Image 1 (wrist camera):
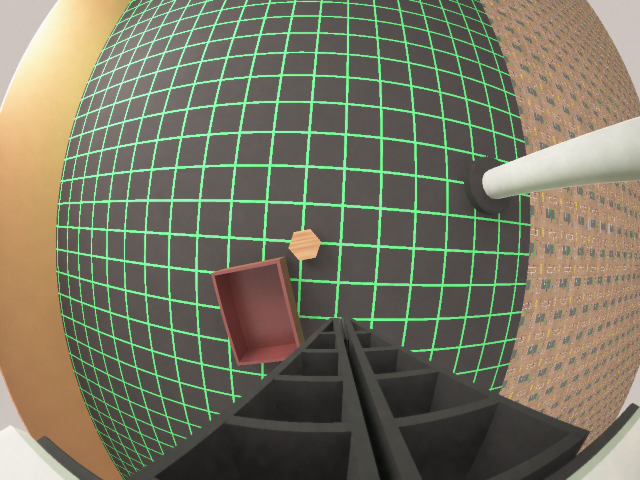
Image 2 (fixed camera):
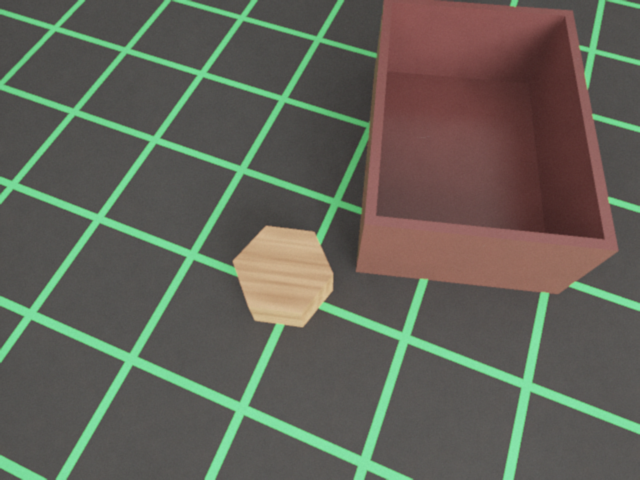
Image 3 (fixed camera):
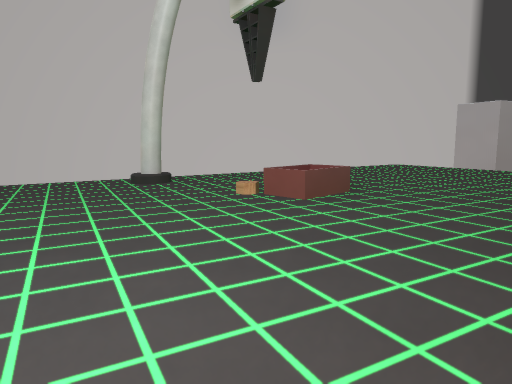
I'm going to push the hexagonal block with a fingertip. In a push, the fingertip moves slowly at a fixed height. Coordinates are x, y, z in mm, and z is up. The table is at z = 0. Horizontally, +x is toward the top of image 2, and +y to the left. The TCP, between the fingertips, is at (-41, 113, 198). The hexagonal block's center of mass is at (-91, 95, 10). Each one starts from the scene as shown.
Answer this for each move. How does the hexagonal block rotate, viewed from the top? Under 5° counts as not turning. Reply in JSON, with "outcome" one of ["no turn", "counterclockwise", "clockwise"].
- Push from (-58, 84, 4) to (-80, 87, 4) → {"outcome": "clockwise"}
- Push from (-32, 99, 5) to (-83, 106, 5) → {"outcome": "counterclockwise"}
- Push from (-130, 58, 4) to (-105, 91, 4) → {"outcome": "clockwise"}
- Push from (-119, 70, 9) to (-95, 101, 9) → {"outcome": "clockwise"}
